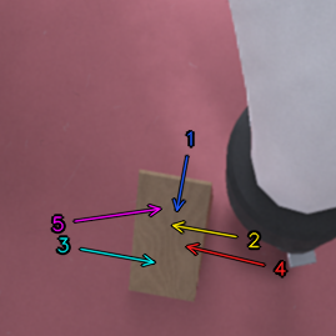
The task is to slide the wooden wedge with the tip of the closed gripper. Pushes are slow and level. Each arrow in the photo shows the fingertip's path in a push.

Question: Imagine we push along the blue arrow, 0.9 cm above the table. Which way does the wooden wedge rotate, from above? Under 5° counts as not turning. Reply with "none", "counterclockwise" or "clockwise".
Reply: none
